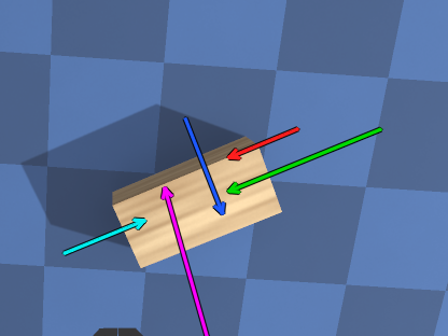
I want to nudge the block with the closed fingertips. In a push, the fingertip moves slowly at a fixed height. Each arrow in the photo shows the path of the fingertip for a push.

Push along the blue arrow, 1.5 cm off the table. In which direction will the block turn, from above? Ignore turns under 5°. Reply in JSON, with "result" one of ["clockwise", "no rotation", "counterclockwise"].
{"result": "clockwise"}
